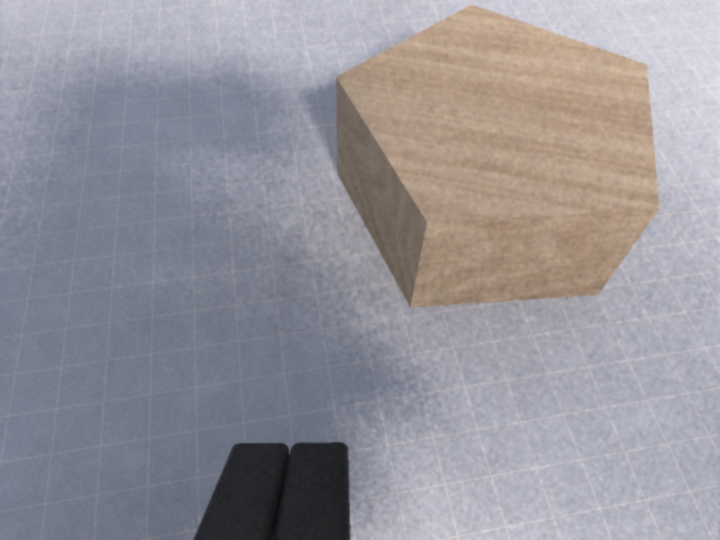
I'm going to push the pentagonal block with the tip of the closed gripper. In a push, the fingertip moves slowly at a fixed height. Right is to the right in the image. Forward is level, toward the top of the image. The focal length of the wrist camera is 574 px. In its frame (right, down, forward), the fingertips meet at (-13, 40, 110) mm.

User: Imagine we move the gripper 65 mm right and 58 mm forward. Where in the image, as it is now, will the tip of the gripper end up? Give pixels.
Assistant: (566, 239)

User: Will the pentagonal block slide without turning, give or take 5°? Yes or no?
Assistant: No
